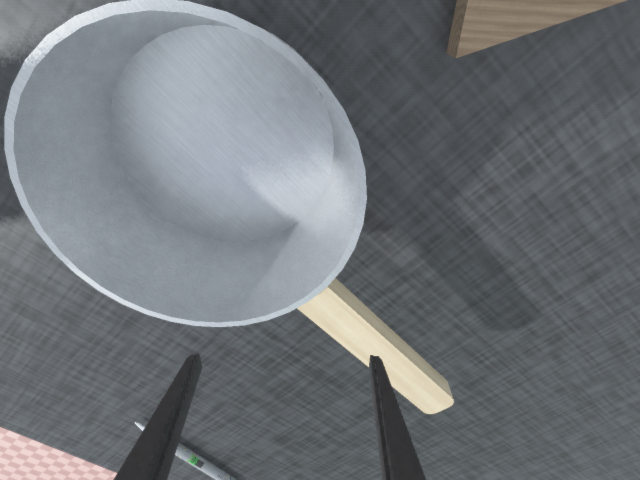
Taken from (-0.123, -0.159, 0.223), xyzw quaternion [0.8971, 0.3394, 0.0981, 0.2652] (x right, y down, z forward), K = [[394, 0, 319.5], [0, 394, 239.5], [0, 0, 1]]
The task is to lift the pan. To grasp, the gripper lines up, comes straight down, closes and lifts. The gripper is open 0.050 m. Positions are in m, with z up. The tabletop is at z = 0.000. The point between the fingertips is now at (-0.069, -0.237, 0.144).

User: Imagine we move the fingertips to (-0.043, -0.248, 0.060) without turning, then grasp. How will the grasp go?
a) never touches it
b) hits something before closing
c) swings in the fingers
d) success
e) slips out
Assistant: c

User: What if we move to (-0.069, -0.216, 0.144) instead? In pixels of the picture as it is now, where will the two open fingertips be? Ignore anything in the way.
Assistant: (241, 321) and (423, 323)

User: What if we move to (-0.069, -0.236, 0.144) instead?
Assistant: (202, 358) and (370, 360)

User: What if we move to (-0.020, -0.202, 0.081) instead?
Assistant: (376, 256) and (489, 257)

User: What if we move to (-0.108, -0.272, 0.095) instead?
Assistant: (103, 262) and (226, 263)
